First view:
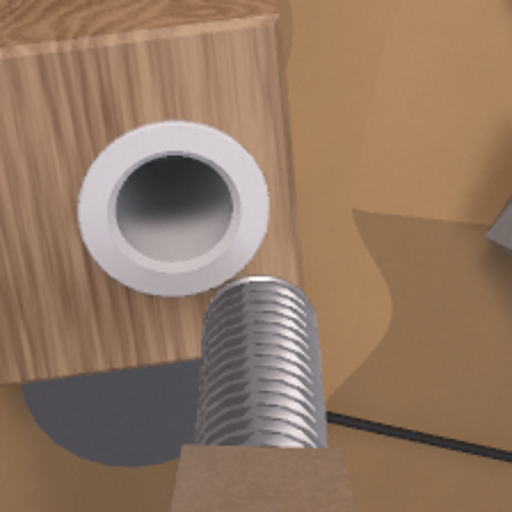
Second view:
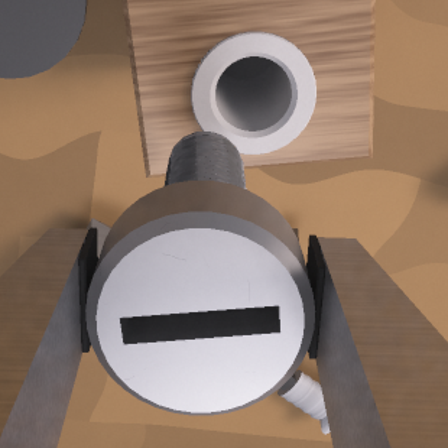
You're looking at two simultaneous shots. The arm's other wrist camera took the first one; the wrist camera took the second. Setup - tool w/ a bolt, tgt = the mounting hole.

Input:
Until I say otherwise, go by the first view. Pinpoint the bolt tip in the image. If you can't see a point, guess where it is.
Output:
[260, 322]
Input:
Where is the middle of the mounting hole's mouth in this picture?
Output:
[174, 213]
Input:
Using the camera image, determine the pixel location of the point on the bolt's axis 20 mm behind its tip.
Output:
[260, 388]
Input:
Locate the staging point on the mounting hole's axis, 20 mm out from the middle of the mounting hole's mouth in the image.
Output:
[180, 264]
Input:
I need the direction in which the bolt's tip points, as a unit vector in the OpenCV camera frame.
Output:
[0.00, -0.44, 0.90]
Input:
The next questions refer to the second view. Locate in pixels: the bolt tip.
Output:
[205, 167]
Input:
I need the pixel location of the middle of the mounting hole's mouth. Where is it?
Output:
[253, 96]
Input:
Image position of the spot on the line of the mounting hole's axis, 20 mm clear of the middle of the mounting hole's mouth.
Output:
[259, 122]
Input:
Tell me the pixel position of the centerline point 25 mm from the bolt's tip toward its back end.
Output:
[204, 198]
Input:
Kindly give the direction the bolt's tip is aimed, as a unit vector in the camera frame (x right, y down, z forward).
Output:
[-0.01, -0.42, 0.91]
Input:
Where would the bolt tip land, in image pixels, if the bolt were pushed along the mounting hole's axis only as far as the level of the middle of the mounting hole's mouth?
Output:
[204, 142]
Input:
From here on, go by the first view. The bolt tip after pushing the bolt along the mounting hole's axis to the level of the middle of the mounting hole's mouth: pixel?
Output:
[250, 276]
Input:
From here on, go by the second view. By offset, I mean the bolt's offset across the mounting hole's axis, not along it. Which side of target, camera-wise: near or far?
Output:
Far.
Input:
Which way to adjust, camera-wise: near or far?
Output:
Near.
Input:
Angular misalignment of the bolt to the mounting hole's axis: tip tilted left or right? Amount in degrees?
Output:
0.7° right
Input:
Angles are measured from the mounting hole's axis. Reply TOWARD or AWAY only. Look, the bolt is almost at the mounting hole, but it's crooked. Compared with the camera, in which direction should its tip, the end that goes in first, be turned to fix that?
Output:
TOWARD
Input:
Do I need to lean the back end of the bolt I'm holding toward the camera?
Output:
No.
